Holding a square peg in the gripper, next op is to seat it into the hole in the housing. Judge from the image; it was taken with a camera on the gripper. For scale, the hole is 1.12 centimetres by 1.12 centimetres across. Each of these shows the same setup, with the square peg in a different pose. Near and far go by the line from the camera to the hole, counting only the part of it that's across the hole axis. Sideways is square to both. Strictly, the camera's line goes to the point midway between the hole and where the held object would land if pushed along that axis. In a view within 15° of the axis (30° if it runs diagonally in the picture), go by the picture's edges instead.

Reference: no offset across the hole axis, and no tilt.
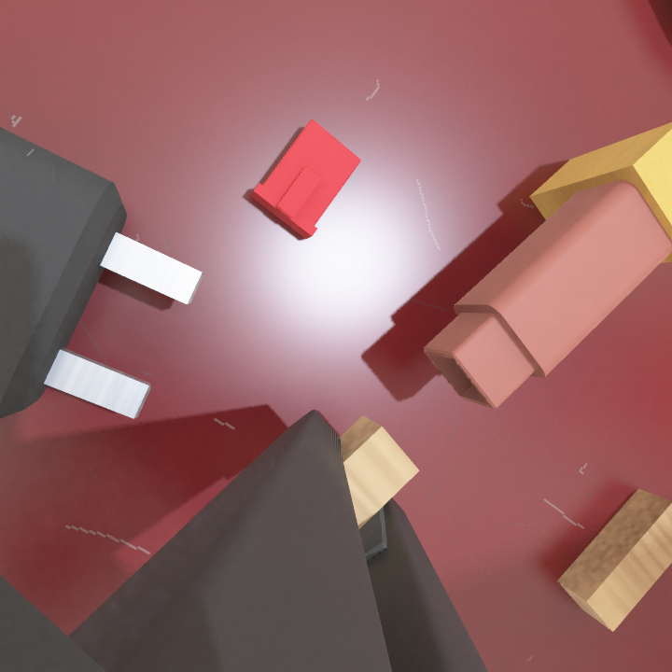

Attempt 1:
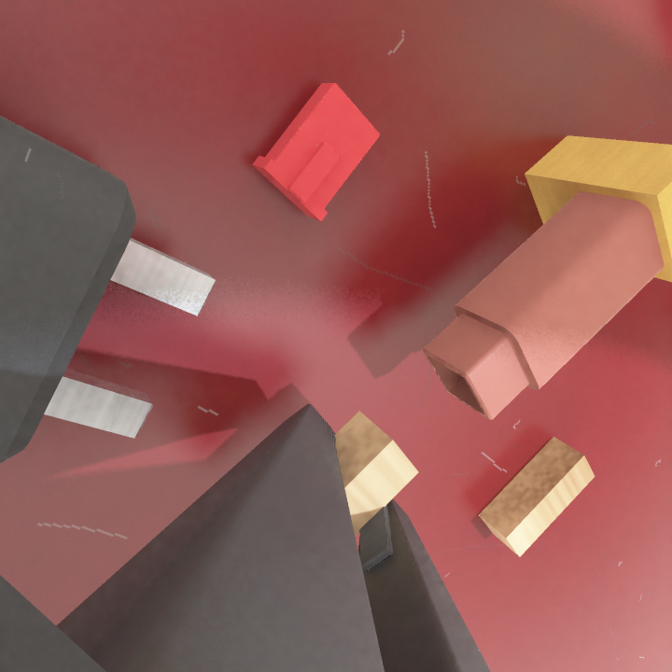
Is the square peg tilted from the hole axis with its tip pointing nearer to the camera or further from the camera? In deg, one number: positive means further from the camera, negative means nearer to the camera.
-2

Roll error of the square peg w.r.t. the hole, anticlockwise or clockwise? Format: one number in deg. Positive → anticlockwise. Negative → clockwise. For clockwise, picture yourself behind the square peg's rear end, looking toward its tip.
-2

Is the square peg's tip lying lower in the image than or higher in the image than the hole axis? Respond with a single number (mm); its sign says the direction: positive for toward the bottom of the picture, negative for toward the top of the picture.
-0.9

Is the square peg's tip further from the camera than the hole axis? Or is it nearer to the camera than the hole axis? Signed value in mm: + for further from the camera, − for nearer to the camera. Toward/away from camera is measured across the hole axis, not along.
-3.0

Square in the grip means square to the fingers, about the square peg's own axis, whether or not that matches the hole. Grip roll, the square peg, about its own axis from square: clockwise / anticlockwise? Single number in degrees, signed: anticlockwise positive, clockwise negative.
-25

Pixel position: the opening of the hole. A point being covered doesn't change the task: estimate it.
[455, 385]

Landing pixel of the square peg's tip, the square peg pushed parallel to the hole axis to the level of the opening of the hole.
[455, 378]

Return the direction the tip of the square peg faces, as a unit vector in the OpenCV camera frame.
[0.72, -0.68, 0.14]

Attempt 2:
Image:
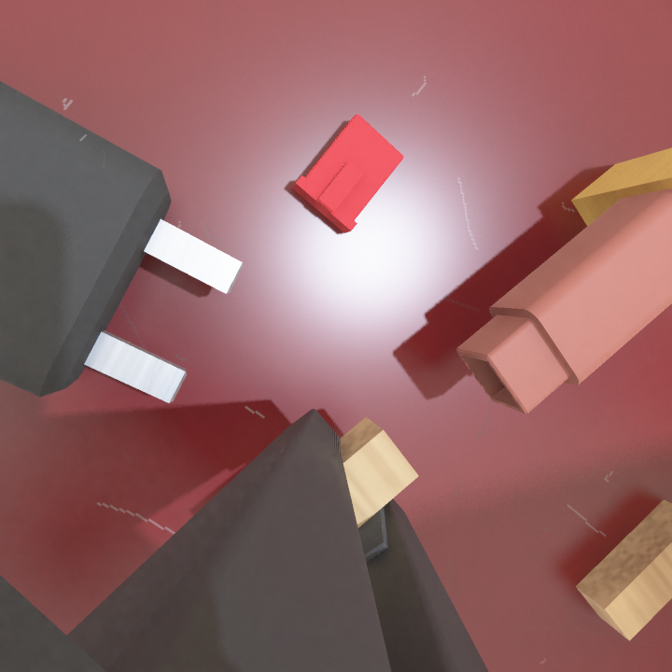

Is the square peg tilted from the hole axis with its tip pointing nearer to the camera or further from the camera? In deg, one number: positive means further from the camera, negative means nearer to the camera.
0

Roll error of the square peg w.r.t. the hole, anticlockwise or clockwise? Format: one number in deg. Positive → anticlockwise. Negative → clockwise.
0

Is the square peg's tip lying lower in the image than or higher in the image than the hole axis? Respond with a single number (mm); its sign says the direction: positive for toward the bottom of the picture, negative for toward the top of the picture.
-2.5

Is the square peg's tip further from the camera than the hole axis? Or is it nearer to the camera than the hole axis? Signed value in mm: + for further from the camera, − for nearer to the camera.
-1.0

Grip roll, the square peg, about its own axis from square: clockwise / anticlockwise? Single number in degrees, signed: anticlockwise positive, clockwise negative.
0

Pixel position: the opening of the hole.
[489, 380]

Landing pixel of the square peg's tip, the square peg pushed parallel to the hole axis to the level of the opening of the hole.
[481, 369]

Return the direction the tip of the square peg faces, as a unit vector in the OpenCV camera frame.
[0.77, -0.62, 0.13]

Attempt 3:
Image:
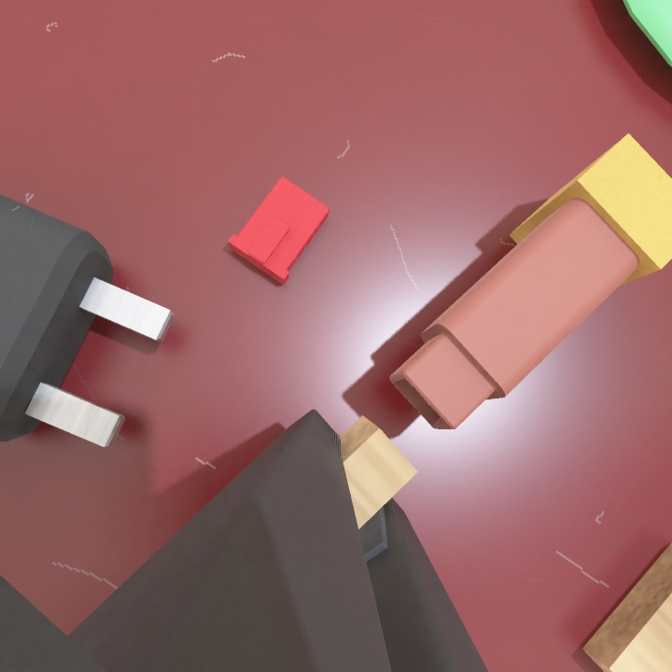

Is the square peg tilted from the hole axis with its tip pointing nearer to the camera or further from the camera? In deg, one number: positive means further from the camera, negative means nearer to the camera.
-3

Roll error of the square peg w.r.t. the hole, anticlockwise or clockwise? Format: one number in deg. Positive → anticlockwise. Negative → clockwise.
-14

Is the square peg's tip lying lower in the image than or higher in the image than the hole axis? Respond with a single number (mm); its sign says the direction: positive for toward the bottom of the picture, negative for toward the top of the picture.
1.5

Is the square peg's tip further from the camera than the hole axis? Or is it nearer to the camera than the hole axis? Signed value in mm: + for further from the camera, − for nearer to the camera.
0.0

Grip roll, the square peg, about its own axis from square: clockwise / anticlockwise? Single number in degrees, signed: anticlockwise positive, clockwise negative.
0

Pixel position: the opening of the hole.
[419, 403]

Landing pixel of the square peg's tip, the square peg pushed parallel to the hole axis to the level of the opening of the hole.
[424, 408]

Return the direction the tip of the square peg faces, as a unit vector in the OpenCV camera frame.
[0.73, -0.67, 0.12]

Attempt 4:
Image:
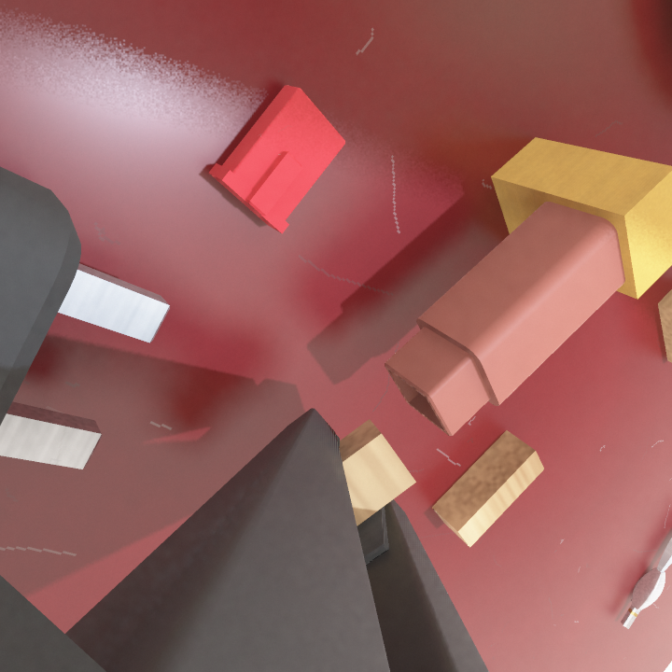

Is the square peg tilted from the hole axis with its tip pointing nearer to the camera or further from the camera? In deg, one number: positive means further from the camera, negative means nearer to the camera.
-5

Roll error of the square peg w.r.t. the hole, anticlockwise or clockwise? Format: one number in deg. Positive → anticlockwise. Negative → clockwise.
31

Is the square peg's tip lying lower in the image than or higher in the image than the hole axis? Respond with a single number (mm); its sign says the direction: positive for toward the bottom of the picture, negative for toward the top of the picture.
3.3

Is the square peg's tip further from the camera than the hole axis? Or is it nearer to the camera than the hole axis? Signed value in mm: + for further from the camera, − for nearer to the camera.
-2.6

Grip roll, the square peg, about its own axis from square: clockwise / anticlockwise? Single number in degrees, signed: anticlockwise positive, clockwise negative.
3

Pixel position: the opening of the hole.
[416, 400]

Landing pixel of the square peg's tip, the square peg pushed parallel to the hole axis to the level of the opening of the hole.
[431, 411]

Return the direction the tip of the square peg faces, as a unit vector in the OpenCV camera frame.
[0.81, -0.58, 0.06]

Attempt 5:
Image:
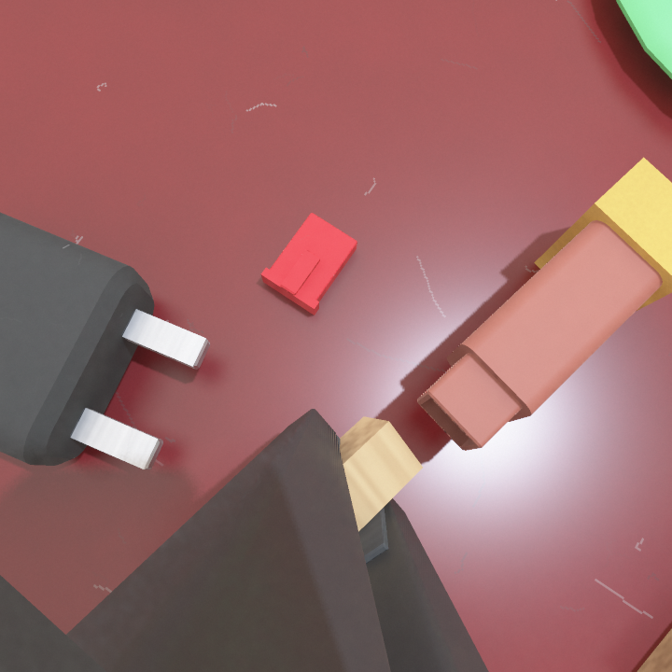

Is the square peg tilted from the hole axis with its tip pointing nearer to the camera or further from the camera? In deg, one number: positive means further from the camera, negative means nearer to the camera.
9

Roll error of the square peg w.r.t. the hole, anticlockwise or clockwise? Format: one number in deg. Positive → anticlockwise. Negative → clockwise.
-20

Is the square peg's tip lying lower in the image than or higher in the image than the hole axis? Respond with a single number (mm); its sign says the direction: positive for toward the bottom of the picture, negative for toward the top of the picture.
-4.5

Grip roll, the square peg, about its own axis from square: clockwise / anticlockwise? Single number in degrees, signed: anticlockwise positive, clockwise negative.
0

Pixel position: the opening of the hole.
[446, 423]

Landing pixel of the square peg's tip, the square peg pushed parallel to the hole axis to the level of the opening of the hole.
[430, 405]

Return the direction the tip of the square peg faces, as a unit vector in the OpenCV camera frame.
[0.73, -0.61, 0.32]

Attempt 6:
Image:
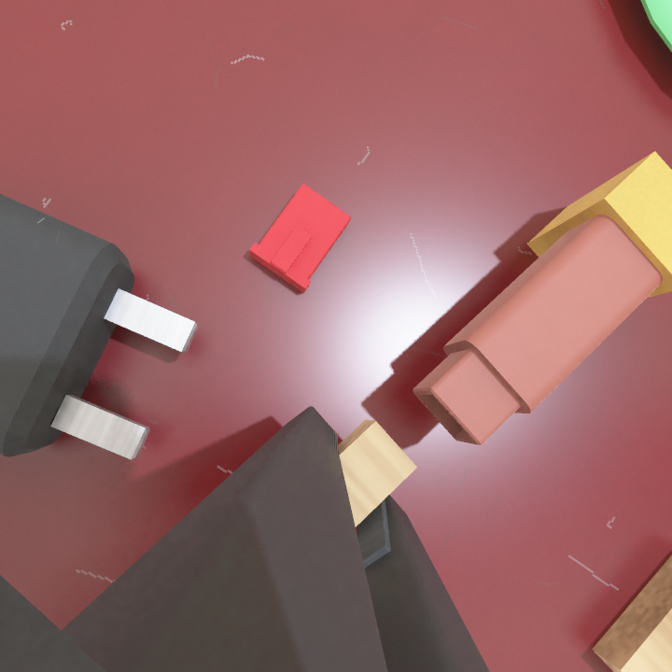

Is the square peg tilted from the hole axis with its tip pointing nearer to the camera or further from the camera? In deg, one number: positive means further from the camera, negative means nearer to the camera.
0

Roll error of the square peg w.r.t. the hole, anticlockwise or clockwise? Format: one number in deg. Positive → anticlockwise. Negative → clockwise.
0

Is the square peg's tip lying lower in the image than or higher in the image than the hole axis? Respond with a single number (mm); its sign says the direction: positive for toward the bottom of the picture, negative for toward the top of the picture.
-3.4

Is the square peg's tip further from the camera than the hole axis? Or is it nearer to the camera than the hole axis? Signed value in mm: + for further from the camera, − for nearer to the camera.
-1.9

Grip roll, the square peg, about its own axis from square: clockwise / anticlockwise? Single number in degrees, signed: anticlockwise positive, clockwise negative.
12

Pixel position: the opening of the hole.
[443, 417]

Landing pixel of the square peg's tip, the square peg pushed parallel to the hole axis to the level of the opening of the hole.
[432, 402]

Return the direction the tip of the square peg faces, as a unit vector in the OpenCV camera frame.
[0.74, -0.66, 0.16]
